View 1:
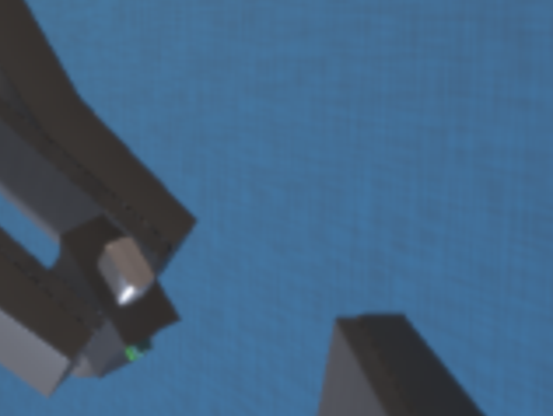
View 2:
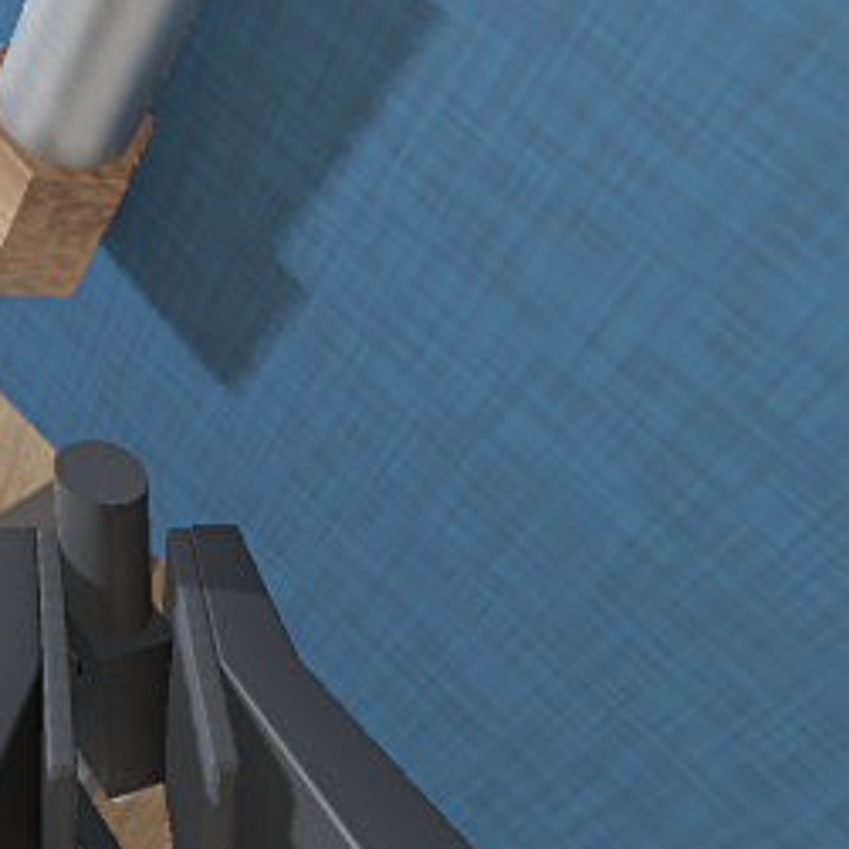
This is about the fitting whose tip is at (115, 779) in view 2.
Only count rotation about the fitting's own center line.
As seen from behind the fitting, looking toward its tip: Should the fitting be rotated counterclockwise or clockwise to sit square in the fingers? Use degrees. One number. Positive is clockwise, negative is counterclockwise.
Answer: 19
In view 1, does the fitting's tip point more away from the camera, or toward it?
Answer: toward
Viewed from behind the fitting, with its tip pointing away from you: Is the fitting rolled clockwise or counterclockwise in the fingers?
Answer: counterclockwise
